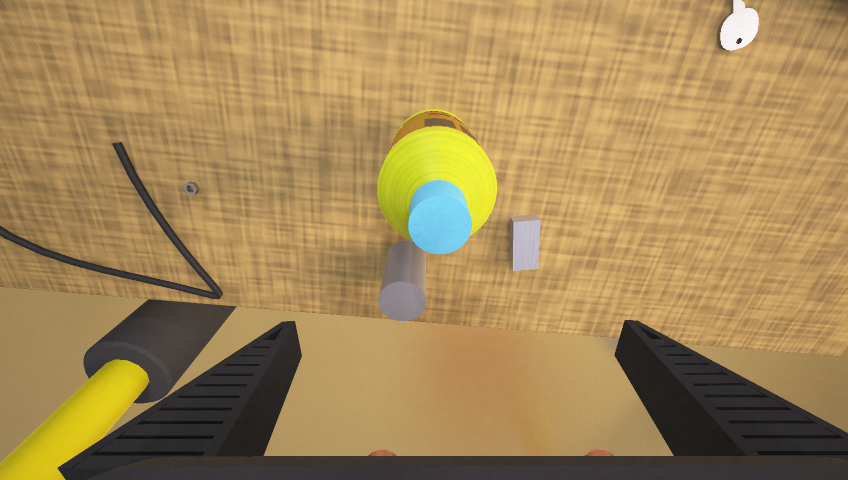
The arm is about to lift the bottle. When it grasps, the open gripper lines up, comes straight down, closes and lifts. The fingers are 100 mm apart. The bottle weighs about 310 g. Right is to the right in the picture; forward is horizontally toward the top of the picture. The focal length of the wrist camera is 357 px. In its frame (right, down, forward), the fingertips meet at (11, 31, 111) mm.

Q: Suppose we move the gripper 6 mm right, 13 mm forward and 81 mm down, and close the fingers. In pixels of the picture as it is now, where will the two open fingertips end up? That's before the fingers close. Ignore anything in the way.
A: (357, 207) and (558, 206)

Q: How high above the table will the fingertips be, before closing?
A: 133 mm

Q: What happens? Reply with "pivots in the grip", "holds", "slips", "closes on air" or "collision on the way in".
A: holds

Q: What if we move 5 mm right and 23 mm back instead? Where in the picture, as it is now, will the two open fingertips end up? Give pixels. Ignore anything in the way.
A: (324, 390) and (618, 390)

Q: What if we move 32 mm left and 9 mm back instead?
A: (204, 361) and (513, 360)

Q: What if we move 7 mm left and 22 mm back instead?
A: (287, 390) and (582, 389)

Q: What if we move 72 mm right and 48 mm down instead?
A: (501, 264) and (733, 263)

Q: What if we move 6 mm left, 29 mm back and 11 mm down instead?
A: (302, 380) and (569, 379)

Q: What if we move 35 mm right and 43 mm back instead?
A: (413, 431) and (688, 431)

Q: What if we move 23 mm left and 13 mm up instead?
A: (201, 371) and (560, 370)
